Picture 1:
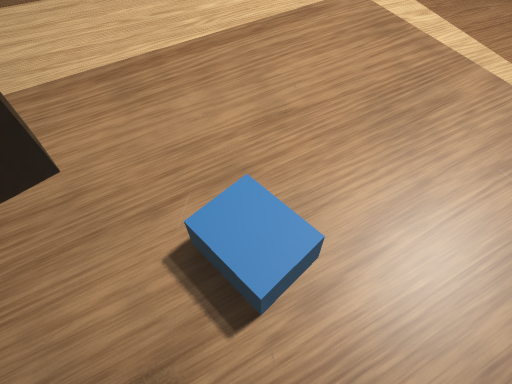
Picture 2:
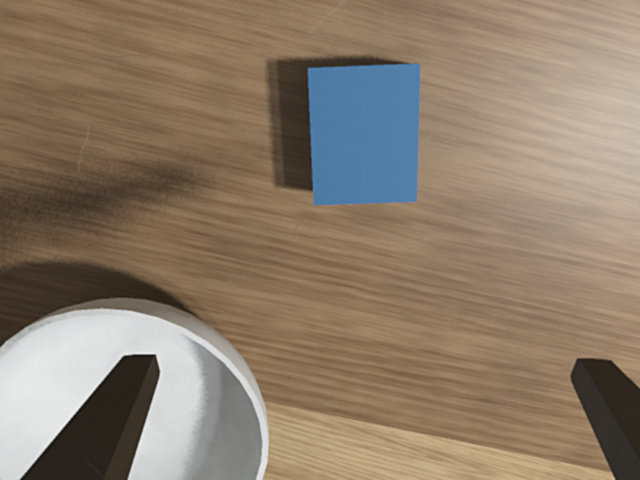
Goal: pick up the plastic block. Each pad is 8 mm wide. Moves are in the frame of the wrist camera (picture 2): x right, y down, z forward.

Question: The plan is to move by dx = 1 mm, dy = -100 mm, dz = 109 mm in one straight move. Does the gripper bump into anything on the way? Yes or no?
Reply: No

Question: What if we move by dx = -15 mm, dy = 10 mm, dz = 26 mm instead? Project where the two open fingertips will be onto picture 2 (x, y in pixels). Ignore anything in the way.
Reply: [134, 375] and [478, 378]

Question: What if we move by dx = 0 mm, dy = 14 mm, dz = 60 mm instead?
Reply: [210, 361] and [491, 364]

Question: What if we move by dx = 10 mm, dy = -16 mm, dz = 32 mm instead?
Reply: [222, 284] and [552, 287]

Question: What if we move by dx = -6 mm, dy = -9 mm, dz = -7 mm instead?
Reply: [123, 332] and [564, 336]

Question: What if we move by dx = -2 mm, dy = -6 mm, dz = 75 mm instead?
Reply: [214, 301] and [474, 304]
